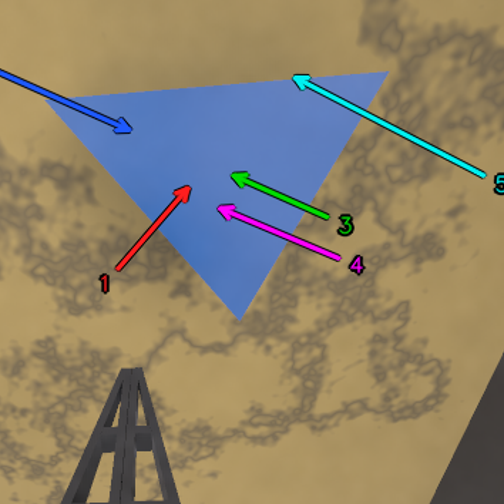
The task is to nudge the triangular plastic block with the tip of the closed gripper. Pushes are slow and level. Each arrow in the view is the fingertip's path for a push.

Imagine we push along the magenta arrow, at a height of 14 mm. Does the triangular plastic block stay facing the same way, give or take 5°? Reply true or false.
false
